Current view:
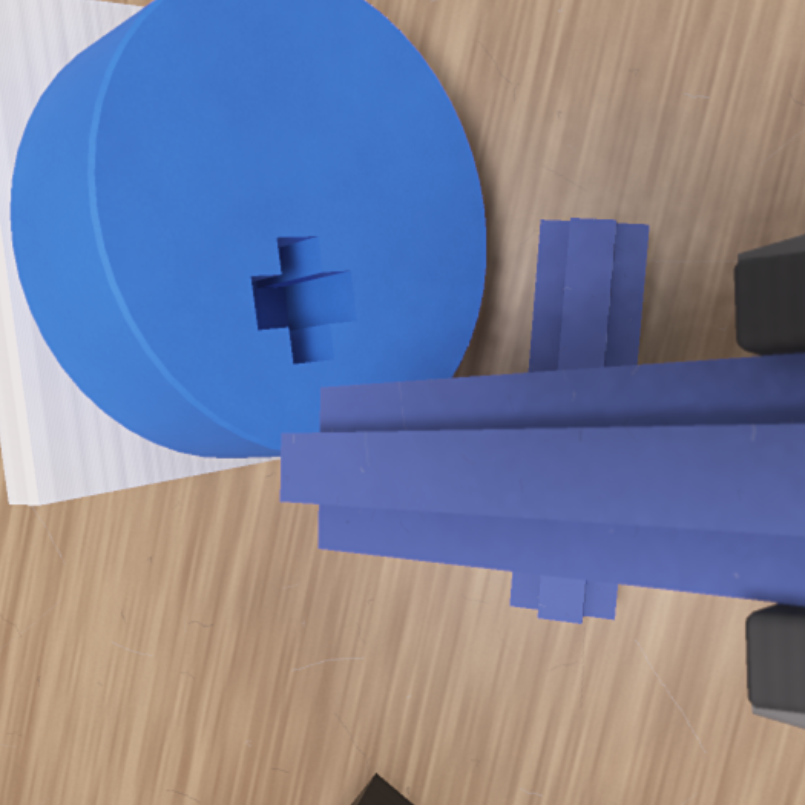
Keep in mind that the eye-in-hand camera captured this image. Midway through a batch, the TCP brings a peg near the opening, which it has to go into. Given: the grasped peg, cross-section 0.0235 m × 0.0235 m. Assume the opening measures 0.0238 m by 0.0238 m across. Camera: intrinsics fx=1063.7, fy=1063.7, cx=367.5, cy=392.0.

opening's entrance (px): (306, 299)
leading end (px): (344, 467)
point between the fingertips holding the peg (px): (773, 479)
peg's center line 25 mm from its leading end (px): (465, 470)
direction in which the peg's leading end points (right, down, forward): [-0.65, 0.04, 0.76]
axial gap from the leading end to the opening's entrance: 35.8 mm
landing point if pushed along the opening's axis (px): (216, 470)
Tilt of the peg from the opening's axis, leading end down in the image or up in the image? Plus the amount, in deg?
1° up
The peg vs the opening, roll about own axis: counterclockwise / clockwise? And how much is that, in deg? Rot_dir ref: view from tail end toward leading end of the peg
9° clockwise
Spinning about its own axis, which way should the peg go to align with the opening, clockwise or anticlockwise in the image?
It should go anticlockwise.
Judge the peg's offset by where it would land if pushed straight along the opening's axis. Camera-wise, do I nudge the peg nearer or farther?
farther
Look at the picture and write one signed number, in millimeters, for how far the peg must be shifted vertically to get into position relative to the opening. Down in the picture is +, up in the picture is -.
-28.6 mm
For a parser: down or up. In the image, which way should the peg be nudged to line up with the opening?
up
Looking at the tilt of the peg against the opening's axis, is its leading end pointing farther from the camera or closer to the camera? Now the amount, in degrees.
0°
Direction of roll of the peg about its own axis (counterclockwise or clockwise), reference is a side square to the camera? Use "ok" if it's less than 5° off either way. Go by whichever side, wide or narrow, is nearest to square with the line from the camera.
ok
